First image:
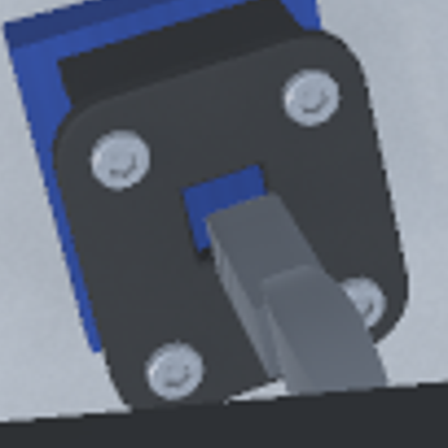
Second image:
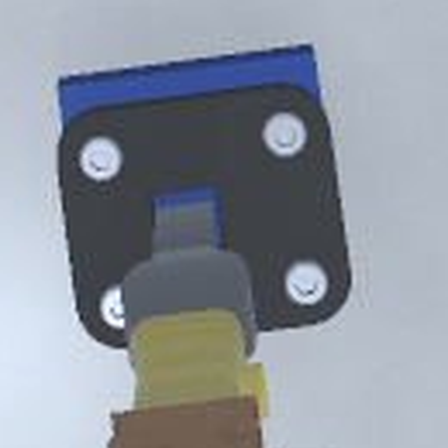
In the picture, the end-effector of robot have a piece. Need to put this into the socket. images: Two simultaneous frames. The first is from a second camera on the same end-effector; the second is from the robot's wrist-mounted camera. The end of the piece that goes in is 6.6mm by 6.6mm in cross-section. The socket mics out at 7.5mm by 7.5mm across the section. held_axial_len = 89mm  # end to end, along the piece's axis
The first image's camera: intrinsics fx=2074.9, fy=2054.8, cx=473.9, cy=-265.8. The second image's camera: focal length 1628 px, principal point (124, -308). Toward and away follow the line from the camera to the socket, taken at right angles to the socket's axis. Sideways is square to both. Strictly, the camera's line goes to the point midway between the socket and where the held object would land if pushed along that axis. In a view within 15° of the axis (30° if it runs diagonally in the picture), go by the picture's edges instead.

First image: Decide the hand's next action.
It's lined up and straight, so slide it straight in.
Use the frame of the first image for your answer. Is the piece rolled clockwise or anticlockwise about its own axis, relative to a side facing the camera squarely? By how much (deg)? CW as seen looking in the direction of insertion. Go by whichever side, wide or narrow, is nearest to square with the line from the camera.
Clockwise, 13.8°
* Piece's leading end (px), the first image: (241, 224)
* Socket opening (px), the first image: (232, 214)
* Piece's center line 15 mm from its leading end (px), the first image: (287, 305)
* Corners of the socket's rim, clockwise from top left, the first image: (183, 192), (263, 165), (280, 236), (201, 263)
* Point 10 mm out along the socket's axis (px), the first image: (261, 265)
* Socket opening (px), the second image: (187, 223)
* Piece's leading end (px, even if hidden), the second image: (187, 227)
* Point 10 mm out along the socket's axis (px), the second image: (187, 249)
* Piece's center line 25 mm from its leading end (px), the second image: (188, 298)
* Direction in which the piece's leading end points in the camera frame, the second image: [0.03, 0.04, 1.00]
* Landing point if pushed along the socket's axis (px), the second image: (187, 221)
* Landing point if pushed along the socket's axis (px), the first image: (235, 213)
